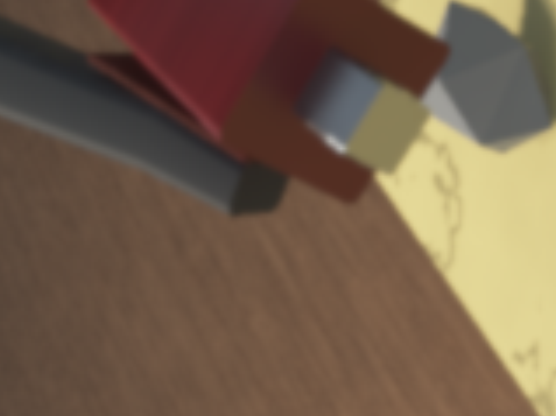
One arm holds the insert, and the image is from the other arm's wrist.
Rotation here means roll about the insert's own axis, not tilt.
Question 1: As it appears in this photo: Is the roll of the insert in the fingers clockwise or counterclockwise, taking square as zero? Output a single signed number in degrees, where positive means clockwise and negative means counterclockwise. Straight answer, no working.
16
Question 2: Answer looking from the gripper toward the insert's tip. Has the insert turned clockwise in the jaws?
no
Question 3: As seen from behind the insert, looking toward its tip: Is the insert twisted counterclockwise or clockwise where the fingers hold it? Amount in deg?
counterclockwise, 16°
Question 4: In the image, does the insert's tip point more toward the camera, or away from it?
toward
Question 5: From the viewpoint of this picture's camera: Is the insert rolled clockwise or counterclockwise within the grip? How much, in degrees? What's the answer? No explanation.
clockwise, 16°
